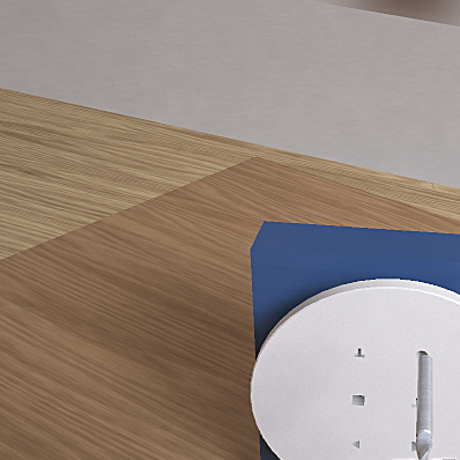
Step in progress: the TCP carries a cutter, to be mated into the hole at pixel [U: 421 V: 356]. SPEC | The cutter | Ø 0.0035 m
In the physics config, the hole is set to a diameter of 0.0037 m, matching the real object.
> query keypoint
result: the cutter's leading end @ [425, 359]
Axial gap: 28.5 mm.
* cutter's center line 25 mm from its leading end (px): [424, 440]
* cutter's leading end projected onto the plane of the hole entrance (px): [427, 293]
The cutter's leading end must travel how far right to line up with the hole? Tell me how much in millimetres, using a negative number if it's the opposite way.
-1
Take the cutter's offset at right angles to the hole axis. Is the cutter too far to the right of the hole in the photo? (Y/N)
Y
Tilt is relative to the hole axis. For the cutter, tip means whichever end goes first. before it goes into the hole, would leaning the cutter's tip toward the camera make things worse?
yes
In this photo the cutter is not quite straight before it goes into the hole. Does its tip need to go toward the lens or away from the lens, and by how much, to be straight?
Away from the lens, 2.2°
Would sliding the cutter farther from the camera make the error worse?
No
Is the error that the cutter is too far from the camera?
No
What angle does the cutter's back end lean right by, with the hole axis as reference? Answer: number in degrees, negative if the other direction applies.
0.7
